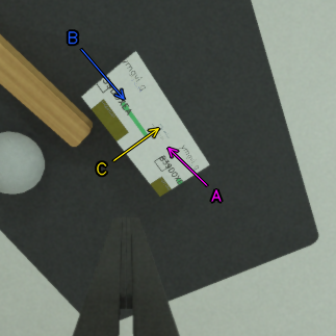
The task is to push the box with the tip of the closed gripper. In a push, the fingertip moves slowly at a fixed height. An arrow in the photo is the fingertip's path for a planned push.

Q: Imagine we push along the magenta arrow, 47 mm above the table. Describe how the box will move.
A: It slides along with almost no turn.
